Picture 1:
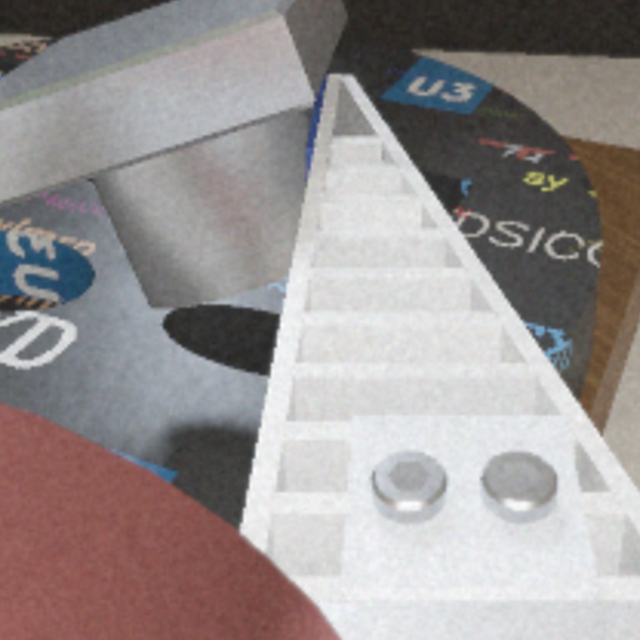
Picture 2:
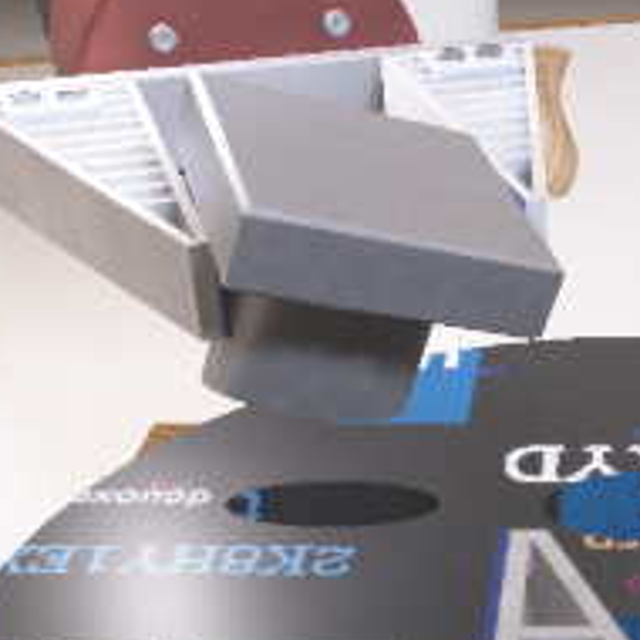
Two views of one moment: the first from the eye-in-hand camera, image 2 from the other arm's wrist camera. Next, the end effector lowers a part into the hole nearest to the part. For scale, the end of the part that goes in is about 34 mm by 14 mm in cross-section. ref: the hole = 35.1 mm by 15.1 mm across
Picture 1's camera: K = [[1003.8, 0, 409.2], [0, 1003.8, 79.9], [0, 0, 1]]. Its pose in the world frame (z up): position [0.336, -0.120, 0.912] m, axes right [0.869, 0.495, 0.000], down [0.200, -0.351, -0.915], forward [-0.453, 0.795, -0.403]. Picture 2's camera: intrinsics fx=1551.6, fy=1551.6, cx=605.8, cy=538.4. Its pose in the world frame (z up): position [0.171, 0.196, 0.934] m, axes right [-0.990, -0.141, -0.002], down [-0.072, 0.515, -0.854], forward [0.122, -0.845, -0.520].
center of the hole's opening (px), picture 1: (255, 339)
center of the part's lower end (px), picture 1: (252, 271)
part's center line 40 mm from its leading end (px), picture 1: (150, 29)
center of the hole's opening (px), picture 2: (332, 503)
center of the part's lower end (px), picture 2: (305, 394)
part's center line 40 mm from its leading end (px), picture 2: (373, 167)
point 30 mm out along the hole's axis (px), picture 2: (314, 335)
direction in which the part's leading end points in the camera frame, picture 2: [-0.35, 0.79, 0.50]
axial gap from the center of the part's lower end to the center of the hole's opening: 18 mm
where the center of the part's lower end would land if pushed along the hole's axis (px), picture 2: (316, 488)
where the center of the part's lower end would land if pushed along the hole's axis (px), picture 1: (259, 363)
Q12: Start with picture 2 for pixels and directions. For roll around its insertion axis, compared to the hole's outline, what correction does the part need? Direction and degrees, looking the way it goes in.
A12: Clockwise 22°
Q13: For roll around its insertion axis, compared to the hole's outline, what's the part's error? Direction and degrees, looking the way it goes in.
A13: Counterclockwise 22°
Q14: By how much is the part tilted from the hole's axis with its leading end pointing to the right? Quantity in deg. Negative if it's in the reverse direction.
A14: -20
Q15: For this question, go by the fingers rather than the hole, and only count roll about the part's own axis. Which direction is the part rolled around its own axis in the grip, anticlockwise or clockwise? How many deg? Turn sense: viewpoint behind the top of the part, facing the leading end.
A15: clockwise, 1°
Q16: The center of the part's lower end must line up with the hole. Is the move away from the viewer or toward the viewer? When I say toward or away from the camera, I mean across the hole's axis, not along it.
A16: toward
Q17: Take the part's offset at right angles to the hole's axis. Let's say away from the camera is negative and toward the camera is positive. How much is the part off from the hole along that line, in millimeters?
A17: -6 mm
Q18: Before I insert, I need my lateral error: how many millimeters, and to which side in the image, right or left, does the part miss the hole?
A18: 2 mm, left
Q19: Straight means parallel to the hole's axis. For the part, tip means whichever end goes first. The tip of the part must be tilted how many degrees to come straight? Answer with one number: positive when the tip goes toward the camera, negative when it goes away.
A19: +5°
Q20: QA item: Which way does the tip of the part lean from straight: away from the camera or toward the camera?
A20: The tip leans 5° away from the camera.
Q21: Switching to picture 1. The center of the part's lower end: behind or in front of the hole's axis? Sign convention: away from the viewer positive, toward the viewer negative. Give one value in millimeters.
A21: -6
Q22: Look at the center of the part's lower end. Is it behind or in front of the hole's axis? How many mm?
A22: in front, 6 mm
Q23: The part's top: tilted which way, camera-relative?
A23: Away from the camera.
